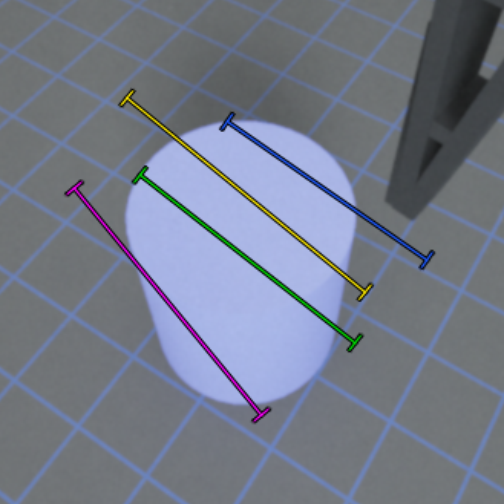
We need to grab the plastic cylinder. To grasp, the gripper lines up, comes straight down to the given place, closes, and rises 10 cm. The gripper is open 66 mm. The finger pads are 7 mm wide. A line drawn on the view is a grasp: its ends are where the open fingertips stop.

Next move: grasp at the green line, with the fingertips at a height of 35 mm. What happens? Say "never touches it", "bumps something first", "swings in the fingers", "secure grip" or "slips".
secure grip
